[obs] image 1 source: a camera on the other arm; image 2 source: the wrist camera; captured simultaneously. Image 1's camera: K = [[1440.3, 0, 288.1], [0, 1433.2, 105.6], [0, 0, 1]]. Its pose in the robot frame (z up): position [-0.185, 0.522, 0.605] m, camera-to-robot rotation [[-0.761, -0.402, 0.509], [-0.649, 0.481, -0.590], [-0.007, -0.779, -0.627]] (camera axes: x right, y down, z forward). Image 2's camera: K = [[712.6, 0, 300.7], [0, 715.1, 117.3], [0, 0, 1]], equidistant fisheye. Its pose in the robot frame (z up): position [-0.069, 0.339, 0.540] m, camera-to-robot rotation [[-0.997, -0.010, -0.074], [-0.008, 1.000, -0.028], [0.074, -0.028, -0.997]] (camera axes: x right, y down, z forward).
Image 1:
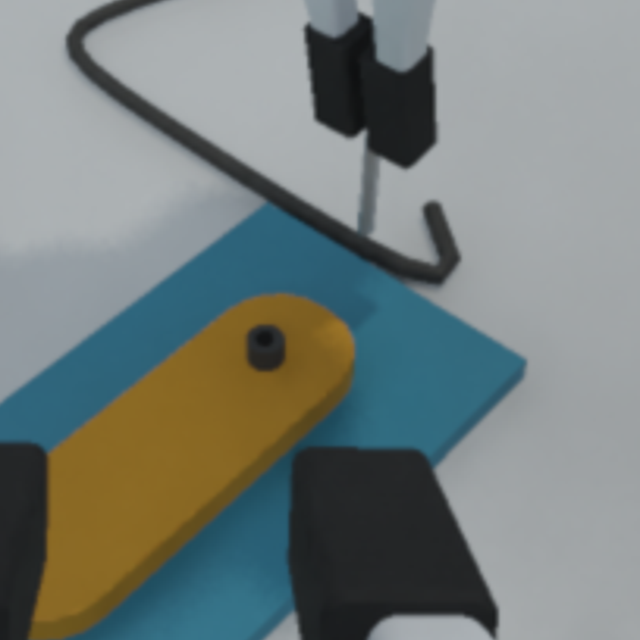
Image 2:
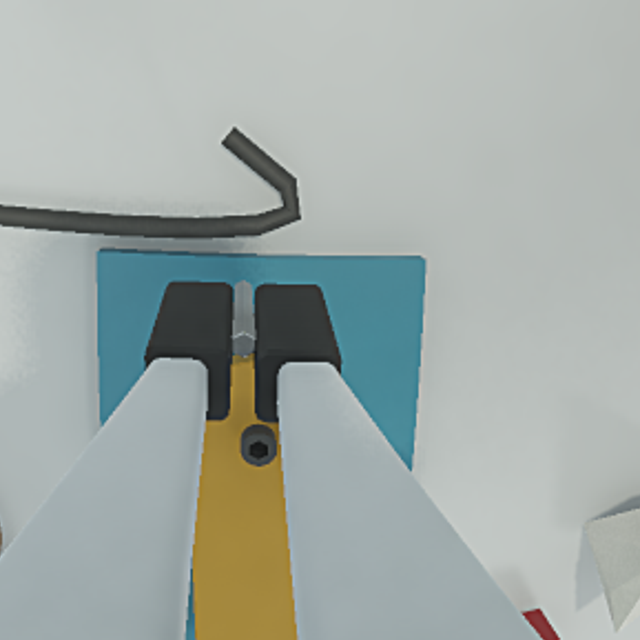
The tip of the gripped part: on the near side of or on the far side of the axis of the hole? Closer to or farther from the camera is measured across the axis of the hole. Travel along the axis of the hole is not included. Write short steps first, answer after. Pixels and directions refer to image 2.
Image 2: tip at [243, 288], hole at [258, 450]
Image 1: tip at [365, 231], hole at [265, 338]
Let g be the gap along the axis, d the offset away from image 2's camera, and s the offset to the right in image 2
s ≈ -2.2 mm
In image 2 it looks -27.9 mm out along the axis: 0.42 g + 0.91 d + 0.02 s = -27.9
In image 1 it looks 19.3 mm out along the axis: 0.67 g - 0.56 d - 0.49 s = 19.3
Solving: g = 1.2 mm, d = -31.1 mm
Answer: near side
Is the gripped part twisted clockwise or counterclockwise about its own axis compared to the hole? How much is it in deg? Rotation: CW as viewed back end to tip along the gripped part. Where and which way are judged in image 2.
Unclear from this view: somewhere between 7 degrees clockwise and 27 degrees counterclockwise. A closer look or another angle would help.
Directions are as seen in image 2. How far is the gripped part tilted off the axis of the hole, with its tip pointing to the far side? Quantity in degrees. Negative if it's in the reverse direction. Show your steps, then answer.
Tip at [243, 288]
30 mm back along its center line: [243, 324]
If it were straight, that would be at [242, 336]
The difference has a component of 11.5 px to the near side
At about 7.24 px/mm, that's 11.5 / 7.24 = 1.6 mm
Its back end leans asin(1.6 / 30) = 3° that way, so its tip points to the far side
Answer: 3
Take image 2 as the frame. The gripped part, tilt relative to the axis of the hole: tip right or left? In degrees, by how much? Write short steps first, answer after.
Tip at [243, 288]
30 mm back along its center line: [243, 324]
If it were straight, that would be at [242, 336]
The difference has a component of 1.8 px right
At about 7.58 px/mm, that's 1.8 / 7.58 = 0.2 mm
Its back end leans asin(0.2 / 30) = 0° that way
Answer: 0 degrees
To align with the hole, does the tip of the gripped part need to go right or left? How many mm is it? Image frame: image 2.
right, 2.2 mm
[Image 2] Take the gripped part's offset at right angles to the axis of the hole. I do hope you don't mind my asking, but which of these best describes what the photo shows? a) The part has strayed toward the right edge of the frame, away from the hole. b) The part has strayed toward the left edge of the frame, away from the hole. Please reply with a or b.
b
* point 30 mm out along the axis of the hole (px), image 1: [262, 212]
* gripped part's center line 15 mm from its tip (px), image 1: [370, 169]
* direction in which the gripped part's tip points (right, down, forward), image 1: [-0.03, 0.80, 0.60]
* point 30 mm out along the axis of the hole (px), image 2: [262, 533]
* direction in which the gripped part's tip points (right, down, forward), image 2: [-0.08, 0.08, 0.99]
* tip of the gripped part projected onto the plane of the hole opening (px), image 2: [243, 287]
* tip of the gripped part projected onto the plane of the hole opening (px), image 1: [365, 235]
